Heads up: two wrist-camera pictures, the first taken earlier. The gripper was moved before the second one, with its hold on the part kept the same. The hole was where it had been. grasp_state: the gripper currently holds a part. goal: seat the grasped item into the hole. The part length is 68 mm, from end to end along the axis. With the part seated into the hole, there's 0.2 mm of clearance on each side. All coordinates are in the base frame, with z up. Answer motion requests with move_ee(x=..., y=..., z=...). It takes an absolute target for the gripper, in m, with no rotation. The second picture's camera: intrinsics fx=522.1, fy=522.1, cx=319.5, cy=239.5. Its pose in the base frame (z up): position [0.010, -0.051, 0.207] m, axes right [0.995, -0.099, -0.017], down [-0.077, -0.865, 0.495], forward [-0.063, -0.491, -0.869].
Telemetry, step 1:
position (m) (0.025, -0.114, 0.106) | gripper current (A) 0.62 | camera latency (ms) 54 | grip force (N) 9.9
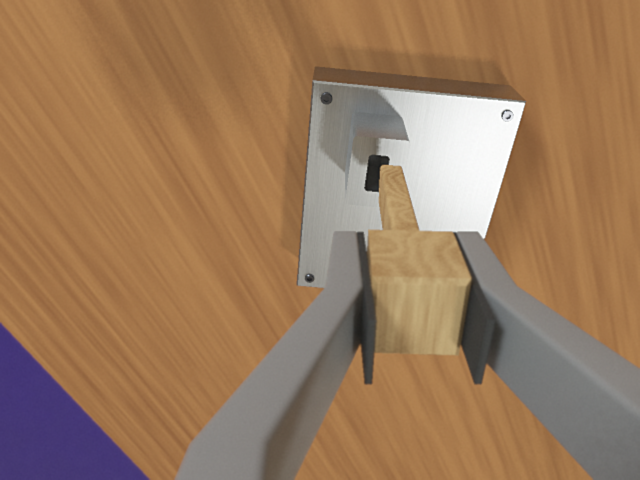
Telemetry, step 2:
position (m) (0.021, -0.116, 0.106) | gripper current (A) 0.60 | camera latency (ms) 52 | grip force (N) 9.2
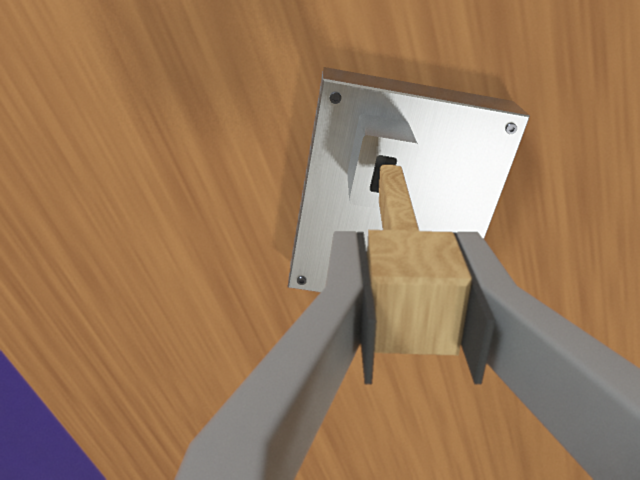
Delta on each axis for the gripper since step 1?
(-0.004, -0.002, 0.000)

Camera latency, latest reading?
52 ms
